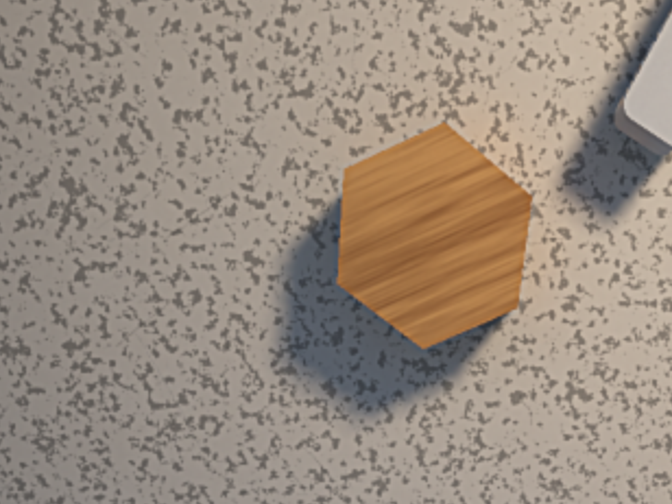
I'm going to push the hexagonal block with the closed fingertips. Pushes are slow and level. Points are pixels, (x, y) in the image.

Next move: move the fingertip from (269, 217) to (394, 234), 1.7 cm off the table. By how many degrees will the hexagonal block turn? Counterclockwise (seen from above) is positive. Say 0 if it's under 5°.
0
